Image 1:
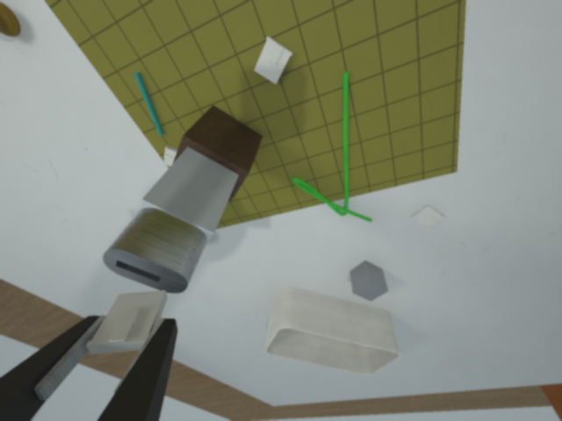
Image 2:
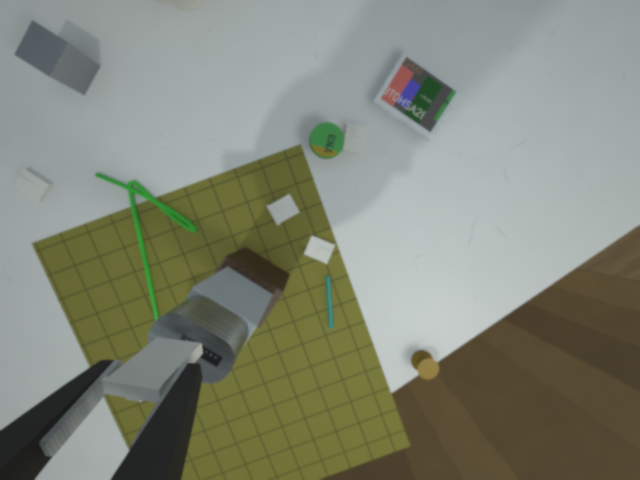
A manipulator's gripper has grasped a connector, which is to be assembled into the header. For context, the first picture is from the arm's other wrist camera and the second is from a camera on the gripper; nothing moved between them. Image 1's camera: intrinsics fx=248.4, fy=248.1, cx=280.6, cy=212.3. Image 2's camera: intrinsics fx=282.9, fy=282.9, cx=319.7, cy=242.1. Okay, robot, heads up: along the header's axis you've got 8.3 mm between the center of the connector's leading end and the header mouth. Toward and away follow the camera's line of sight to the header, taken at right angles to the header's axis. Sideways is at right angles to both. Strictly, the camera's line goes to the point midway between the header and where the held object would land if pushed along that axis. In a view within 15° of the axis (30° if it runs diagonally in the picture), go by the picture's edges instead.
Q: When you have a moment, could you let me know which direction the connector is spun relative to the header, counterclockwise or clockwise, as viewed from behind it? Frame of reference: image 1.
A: Counterclockwise
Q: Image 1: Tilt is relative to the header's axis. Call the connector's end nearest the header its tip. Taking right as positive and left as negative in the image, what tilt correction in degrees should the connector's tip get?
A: 3.2°
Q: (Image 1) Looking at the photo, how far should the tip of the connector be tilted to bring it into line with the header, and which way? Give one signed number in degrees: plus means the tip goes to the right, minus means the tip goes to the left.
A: 3.2°
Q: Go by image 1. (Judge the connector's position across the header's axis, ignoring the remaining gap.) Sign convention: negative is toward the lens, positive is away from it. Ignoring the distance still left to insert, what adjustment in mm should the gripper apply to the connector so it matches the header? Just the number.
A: -2.6
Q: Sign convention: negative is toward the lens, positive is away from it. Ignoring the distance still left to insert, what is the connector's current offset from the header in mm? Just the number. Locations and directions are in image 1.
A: 2.6
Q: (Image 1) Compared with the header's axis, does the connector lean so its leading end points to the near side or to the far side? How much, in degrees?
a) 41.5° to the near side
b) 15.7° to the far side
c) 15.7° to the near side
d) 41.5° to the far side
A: b
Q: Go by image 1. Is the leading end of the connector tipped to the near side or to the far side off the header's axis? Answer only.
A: far side
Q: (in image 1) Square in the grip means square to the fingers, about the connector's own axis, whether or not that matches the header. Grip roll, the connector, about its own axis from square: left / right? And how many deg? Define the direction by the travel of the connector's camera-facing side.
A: left, 0.4°
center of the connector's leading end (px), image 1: (144, 295)
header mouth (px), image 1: (138, 271)
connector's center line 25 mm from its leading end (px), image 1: (120, 345)
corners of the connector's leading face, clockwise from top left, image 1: (119, 293), (165, 289), (167, 297), (122, 300)
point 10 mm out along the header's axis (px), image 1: (126, 289)
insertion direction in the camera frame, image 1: [0.09, -0.64, 0.76]
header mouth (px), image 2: (200, 350)
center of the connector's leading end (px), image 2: (180, 344)
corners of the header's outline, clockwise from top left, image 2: (182, 334), (223, 357), (216, 367), (176, 343)
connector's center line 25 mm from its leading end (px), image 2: (132, 390)
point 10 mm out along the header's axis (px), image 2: (190, 362)
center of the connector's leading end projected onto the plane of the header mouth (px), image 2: (188, 336)
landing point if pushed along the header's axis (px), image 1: (152, 280)
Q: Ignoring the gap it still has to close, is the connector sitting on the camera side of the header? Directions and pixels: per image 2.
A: Yes
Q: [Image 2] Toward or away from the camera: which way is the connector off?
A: Toward the camera
